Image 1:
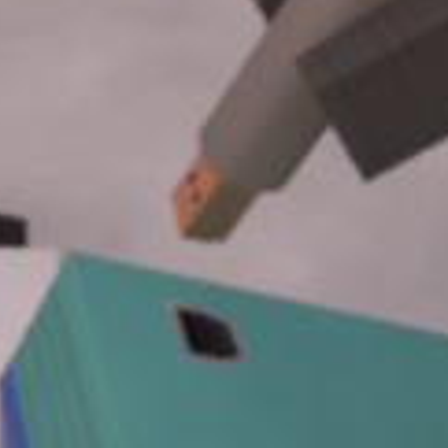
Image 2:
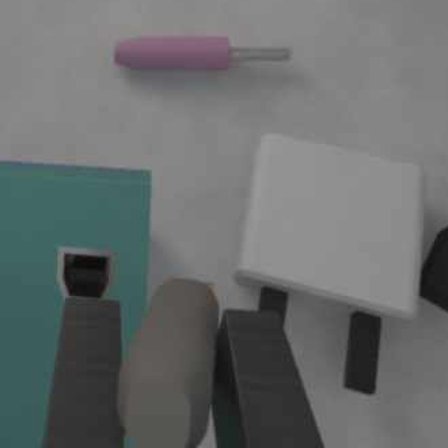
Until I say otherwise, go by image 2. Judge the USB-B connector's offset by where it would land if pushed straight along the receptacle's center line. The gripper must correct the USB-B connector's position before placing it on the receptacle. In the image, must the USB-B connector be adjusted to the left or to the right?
To the left
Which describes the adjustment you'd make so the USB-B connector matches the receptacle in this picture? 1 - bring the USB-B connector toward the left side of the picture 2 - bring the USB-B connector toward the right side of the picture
1
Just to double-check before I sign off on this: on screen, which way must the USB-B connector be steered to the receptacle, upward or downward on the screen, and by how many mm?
Upward, 3 mm
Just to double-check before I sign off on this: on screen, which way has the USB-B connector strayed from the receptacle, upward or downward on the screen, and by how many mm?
Downward, 3 mm
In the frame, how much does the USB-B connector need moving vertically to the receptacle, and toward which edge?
3 mm, toward the top edge
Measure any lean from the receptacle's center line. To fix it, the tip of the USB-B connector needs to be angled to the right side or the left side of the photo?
It needs to be angled to the left side.
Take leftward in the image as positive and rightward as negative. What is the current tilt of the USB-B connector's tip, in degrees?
-7.0°
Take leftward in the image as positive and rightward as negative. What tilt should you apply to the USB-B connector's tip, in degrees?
7.0°
